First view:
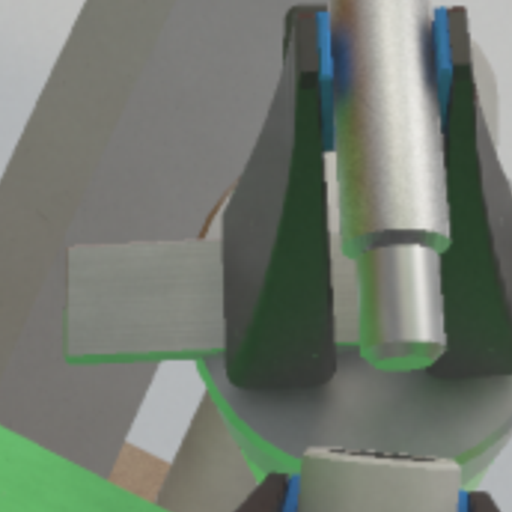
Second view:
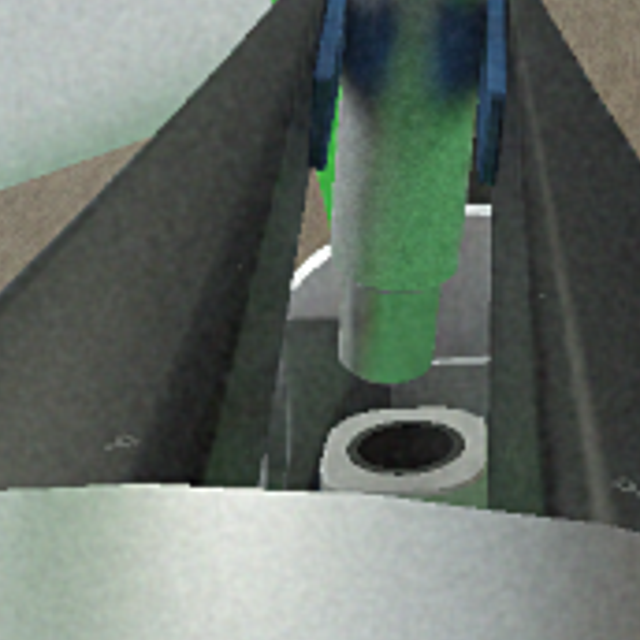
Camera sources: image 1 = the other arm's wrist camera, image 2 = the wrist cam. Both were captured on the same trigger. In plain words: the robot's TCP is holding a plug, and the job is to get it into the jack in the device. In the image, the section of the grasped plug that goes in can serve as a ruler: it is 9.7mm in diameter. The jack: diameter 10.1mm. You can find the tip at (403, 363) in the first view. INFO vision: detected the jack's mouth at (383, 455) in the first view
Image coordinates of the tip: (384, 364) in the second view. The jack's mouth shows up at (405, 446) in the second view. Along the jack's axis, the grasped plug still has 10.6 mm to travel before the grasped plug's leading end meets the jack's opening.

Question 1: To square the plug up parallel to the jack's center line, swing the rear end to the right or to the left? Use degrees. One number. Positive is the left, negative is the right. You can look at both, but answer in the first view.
-9
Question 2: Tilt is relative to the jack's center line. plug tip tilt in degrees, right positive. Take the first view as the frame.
9
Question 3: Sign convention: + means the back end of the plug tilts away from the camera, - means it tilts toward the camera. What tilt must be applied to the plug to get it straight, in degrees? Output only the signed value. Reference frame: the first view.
-12
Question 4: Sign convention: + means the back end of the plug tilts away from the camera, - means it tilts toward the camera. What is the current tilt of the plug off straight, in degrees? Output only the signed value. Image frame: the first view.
+12
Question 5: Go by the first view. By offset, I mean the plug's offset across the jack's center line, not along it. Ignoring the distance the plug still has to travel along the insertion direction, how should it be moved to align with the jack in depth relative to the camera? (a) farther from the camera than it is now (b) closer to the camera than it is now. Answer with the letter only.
b
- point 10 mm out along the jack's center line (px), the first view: (391, 367)
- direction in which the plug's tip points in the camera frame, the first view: [0.06, 0.94, -0.32]
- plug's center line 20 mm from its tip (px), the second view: (399, 203)
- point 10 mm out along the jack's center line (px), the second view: (399, 363)
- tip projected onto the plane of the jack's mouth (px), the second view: (391, 453)
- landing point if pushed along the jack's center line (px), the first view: (395, 456)
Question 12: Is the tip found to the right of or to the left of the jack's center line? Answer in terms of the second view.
left
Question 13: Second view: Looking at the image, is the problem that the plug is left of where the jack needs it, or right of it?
It's left of it.
